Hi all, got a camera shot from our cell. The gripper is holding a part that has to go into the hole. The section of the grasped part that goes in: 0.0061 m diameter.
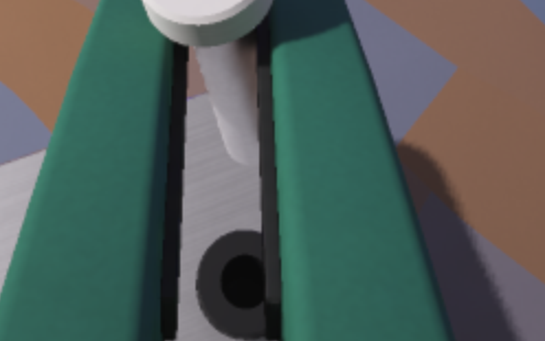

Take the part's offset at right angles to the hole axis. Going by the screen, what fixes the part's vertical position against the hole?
Bring it lower
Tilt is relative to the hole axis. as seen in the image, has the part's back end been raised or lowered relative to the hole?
it's been raised.
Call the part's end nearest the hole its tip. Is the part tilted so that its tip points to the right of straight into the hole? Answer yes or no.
yes
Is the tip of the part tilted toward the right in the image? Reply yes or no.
yes
